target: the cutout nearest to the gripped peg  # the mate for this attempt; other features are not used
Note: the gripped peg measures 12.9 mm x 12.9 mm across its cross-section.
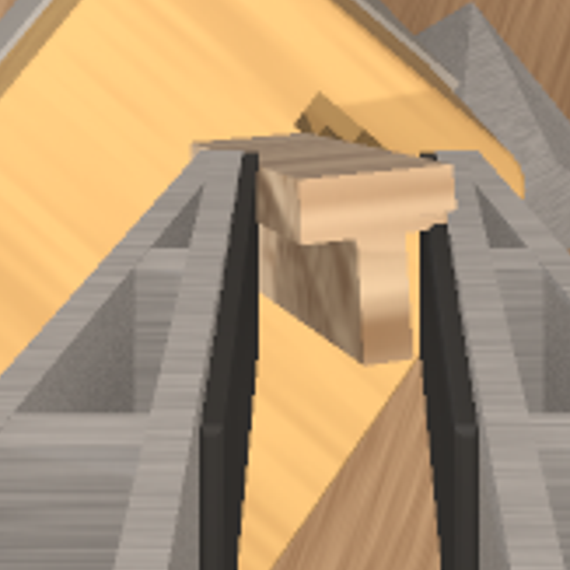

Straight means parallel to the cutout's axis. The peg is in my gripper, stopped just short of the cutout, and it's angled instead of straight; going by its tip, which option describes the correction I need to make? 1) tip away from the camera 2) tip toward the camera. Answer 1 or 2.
2
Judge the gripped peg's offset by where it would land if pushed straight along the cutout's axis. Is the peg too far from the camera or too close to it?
Too close to the camera, by 5 mm.
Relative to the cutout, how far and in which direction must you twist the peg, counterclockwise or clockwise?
Twist it 40° clockwise.
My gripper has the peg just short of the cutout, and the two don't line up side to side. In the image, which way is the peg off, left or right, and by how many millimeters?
Left, 9 mm
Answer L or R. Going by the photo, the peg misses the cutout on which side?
L
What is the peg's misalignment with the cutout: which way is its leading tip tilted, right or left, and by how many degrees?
Left, 13 degrees
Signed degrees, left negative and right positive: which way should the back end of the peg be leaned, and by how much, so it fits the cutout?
-13°
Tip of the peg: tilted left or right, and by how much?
Left by 13°
